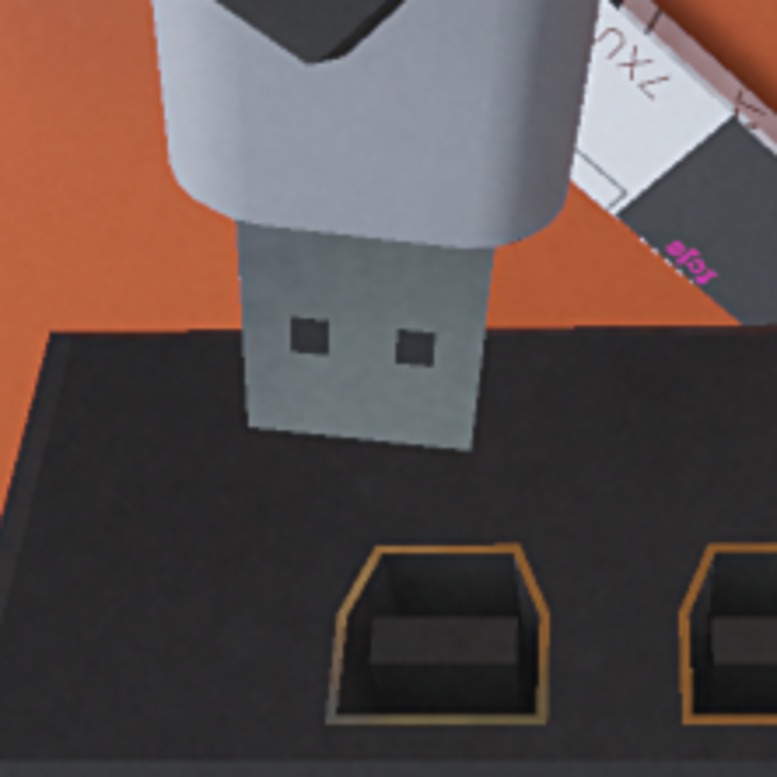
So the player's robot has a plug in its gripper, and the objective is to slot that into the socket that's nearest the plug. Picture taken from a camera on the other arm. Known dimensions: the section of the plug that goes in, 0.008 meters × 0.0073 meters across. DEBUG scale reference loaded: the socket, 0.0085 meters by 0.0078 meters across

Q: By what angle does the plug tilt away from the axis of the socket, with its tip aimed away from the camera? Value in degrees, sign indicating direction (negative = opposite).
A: -1
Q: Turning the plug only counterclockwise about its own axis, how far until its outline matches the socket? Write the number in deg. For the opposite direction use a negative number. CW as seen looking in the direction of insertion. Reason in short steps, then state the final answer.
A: Across its tip, its midline runs from x=265, y=353 to x=477, y=376
Matched to the socket, that would run from x=265, y=355 to x=478, y=374
So it's rolled about 2° clockwise
Answer: 2
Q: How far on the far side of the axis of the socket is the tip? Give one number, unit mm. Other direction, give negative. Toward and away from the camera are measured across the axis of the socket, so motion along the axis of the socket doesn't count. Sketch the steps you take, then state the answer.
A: Tip at x=372, y=365, socket at x=442, y=632
Gap along the axis ≈ 14.1 mm
Pushed straight in, it lands at x=414, y=550
Its miss has a component of 86.0 px away from the camera
Scale that way ≈ 19.86 px/mm
Offset = 86.0 / 19.86 = 4.3 mm
Answer: 4.3
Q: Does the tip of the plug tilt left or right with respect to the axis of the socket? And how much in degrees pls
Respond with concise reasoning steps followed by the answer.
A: Tip at x=372, y=365
10 mm back along its center line: x=379, y=173
If it were straight, that would be at x=330, y=182
The difference has a component of 49.7 px right
At about 30.84 px/mm, that's 49.7 / 30.84 = 1.6 mm
Its rear end leans asin(1.6 / 10) = 9° that way, so its tip points left
Answer: Left, 9°
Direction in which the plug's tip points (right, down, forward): [-0.12, 0.62, 0.78]
